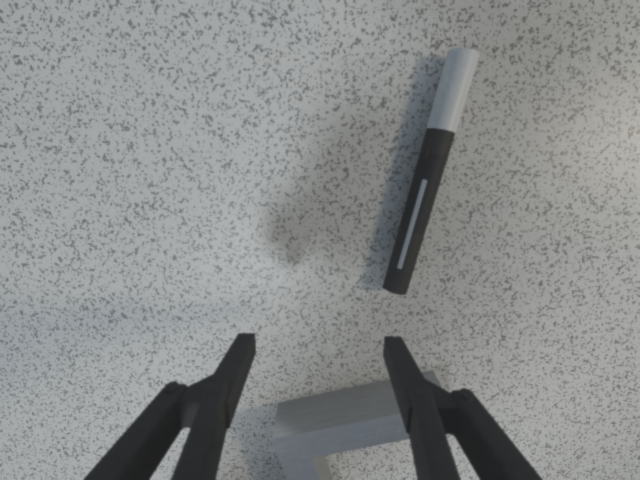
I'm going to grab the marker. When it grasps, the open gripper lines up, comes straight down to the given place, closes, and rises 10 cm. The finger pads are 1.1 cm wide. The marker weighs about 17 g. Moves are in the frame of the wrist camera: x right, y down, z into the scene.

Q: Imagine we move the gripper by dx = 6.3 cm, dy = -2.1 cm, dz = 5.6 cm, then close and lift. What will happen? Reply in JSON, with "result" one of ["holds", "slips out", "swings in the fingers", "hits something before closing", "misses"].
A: {"result": "holds"}

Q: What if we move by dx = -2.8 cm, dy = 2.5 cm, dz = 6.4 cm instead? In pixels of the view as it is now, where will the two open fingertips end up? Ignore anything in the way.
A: [233, 347] and [321, 349]

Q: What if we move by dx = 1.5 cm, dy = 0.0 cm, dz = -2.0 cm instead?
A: [282, 360] and [430, 363]

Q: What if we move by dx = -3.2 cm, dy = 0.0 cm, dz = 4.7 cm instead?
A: [220, 317] and [315, 319]

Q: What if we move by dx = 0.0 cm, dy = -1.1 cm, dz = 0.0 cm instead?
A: [255, 319] and [383, 321]

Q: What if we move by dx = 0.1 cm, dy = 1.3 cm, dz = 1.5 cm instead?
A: [264, 358] and [380, 361]

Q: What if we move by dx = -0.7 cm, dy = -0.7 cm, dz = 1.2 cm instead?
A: [246, 322] and [364, 324]

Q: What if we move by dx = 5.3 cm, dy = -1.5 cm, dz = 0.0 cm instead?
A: [367, 311] and [495, 314]

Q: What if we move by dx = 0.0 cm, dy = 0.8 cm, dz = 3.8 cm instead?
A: [269, 334] and [370, 336]
